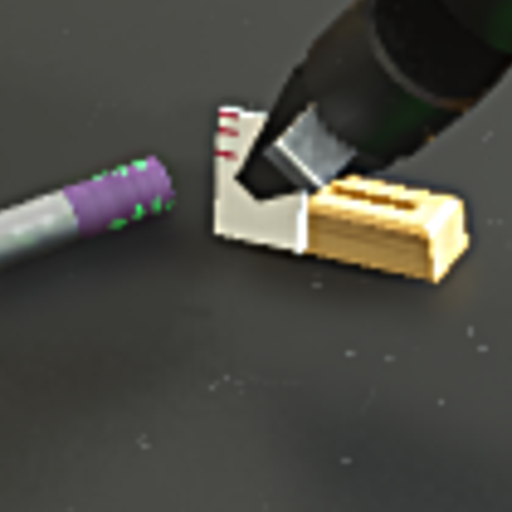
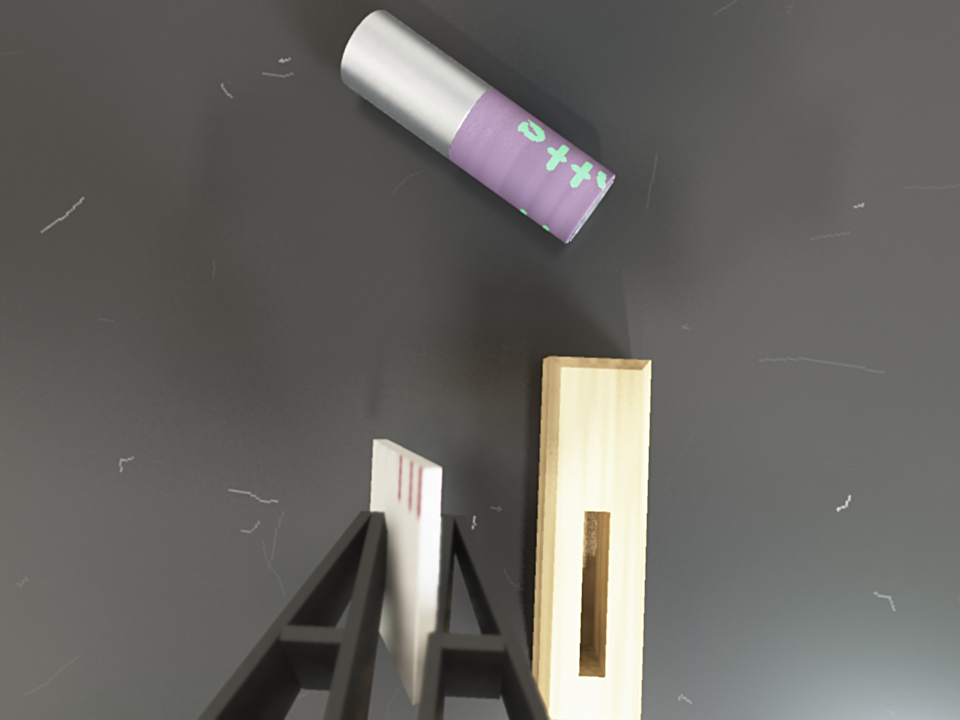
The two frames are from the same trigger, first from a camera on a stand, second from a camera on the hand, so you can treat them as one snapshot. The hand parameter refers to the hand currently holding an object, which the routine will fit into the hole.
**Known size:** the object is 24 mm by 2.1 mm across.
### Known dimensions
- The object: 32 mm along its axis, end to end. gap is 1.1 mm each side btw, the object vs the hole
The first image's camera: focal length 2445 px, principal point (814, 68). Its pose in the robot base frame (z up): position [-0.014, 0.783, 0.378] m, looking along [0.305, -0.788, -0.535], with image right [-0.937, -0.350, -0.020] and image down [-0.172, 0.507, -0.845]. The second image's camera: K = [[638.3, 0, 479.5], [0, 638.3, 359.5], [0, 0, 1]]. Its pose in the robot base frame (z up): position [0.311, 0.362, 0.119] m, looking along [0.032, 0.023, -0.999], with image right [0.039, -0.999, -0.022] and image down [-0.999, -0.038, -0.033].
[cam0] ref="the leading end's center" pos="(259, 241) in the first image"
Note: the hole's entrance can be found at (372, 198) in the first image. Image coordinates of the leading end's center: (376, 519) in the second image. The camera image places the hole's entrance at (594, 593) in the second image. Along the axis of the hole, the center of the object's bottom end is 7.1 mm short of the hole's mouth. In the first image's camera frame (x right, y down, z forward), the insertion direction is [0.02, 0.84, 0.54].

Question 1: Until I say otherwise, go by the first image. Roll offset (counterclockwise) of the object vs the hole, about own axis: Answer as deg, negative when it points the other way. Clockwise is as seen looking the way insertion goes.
0
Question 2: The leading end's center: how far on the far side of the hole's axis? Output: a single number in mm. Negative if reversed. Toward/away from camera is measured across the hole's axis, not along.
-21
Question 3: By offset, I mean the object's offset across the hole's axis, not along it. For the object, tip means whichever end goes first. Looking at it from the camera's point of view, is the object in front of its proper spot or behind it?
front
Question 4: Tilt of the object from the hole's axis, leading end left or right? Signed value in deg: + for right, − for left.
-11
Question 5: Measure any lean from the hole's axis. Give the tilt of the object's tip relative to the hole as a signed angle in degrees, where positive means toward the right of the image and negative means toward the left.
-11°
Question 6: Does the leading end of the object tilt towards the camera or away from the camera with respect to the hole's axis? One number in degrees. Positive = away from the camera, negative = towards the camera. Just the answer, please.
-17
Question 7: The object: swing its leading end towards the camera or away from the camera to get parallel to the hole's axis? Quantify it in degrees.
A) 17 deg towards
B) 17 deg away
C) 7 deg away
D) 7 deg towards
B
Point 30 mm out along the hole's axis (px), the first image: (358, 100)
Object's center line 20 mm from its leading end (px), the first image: (262, 163)
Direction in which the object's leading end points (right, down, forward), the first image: [-0.09, 0.97, 0.24]
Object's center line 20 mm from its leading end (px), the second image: (403, 554)
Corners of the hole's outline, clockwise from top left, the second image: (583, 510), (610, 511), (605, 678), (578, 676)
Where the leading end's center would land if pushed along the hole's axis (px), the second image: (384, 510)
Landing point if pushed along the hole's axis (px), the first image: (263, 265)
